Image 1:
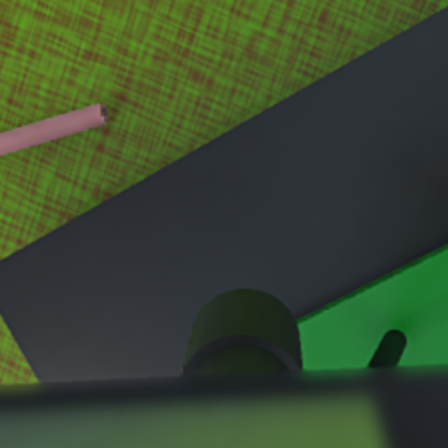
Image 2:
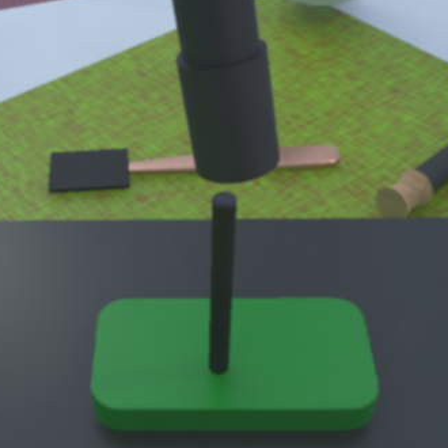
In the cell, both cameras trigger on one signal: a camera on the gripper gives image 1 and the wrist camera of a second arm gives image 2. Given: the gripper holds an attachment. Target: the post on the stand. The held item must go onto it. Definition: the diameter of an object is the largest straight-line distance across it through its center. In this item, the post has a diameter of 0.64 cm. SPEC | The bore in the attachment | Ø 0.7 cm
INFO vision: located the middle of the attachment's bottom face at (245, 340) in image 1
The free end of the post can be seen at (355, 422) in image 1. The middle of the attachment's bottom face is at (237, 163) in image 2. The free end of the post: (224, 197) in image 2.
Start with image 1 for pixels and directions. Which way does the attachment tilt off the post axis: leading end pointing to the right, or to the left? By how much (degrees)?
13.3° left

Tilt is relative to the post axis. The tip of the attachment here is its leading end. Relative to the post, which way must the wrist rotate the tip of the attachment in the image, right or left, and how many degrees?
Right, 13.3 degrees

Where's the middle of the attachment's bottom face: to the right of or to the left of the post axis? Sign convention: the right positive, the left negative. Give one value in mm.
-13

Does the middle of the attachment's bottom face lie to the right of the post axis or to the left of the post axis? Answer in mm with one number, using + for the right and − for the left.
-13

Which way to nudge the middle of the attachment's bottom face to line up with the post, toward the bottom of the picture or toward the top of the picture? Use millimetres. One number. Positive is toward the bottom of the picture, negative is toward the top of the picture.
+23

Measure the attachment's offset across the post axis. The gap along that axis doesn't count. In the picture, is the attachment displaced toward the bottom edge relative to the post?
No

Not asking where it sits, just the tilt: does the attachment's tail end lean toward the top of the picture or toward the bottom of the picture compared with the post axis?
down
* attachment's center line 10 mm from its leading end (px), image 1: (244, 361)
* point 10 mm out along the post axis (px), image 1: (347, 438)
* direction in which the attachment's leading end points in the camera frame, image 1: [-0.07, -0.31, 0.95]
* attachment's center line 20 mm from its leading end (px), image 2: (223, 71)
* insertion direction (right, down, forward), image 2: [0.02, 0.72, 0.69]
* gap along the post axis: 31 mm
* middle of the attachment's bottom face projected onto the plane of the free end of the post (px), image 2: (232, 271)
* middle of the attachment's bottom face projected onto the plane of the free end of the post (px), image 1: (287, 303)

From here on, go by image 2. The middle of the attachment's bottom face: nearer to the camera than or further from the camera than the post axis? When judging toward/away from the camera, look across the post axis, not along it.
nearer

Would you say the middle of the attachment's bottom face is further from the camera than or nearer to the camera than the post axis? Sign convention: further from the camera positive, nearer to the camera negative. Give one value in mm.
-26
